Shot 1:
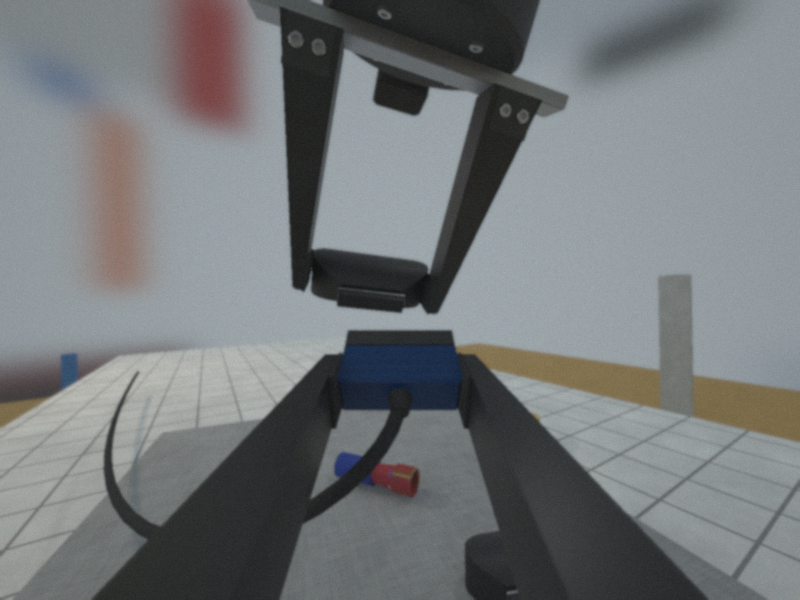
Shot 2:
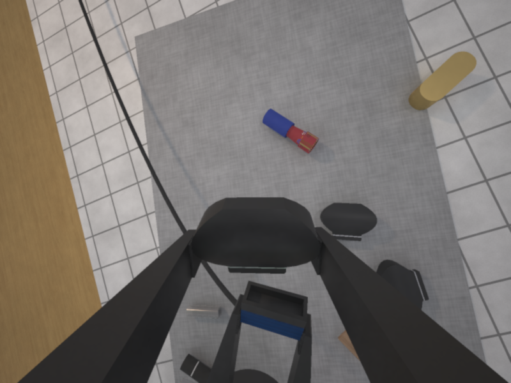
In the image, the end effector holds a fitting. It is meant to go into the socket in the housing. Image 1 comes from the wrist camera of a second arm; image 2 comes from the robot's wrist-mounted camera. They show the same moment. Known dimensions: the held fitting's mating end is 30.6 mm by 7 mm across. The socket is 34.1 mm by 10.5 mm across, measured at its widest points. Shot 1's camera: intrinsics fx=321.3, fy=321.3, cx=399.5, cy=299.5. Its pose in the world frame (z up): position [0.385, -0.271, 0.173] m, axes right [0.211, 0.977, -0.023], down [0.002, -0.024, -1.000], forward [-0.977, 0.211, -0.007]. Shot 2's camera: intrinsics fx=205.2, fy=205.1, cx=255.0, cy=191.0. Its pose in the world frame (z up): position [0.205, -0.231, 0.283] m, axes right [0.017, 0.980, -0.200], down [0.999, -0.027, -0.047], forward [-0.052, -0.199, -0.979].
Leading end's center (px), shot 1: [371, 304]
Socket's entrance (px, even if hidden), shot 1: [400, 345]
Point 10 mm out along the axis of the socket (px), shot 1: [400, 328]
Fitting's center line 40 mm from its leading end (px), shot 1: [368, 264]
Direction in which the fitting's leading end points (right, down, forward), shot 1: [0.11, 0.53, -0.84]
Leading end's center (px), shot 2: [257, 268]
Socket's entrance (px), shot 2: [275, 299]
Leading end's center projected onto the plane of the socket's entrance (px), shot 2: [254, 295]
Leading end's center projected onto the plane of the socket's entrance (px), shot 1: [366, 343]

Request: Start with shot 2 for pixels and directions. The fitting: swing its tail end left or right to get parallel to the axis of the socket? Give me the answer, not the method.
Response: Right

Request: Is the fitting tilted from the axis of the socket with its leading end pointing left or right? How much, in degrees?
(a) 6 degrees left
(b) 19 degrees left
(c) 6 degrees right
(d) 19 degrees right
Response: c

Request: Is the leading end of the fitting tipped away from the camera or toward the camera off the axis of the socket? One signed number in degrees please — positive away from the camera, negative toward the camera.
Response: -2

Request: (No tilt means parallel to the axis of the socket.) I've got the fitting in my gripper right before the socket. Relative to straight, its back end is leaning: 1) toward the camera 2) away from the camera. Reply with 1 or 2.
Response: 2

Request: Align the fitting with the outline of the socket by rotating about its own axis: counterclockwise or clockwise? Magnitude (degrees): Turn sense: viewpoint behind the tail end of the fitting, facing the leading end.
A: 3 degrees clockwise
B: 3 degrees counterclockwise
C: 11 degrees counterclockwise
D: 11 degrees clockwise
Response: D

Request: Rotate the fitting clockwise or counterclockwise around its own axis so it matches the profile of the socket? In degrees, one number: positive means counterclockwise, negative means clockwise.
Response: -11

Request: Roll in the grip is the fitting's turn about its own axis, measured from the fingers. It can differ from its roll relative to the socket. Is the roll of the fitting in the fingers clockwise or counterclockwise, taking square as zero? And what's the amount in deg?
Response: Clockwise, 4 degrees

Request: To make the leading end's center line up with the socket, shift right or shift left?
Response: Right

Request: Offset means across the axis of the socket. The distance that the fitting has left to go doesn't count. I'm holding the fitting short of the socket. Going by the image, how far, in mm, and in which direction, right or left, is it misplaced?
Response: 12.9 mm, left
